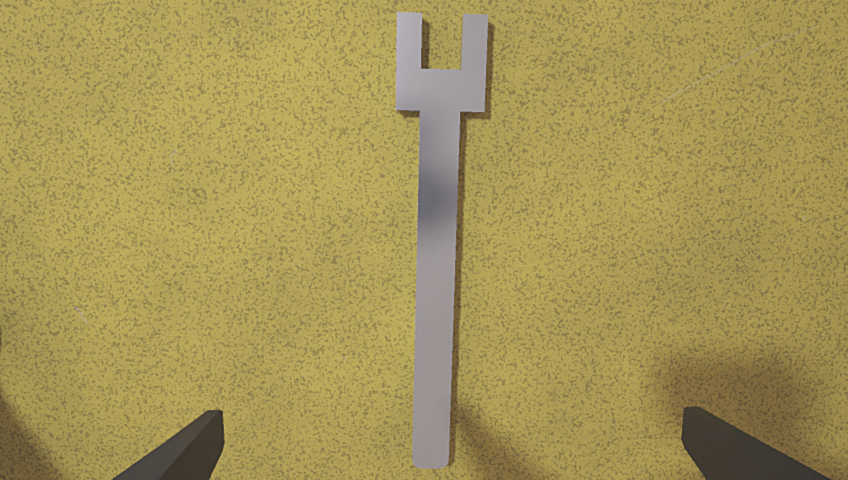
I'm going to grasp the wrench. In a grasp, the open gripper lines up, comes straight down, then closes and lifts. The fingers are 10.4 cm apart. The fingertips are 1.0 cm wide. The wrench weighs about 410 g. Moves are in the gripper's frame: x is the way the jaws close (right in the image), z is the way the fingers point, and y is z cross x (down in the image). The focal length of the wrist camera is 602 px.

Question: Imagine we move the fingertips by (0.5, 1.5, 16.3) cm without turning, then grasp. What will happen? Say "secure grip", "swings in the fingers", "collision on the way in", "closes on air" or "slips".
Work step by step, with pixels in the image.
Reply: Open fingertips: (337, 293) and (545, 293)
Their height above the table: 0.6 cm
Way in: clear.
The fingers overlap it by 0.5 cm from their tips.
Width at the pads: 1.8 cm
Once gripped, the pads press on it head-on.
Weight: about 410 g
Center of mass: (436, 233), 3.0 cm horizontally from the middle of where it's gripped
The pads can hold that.
Answer: secure grip
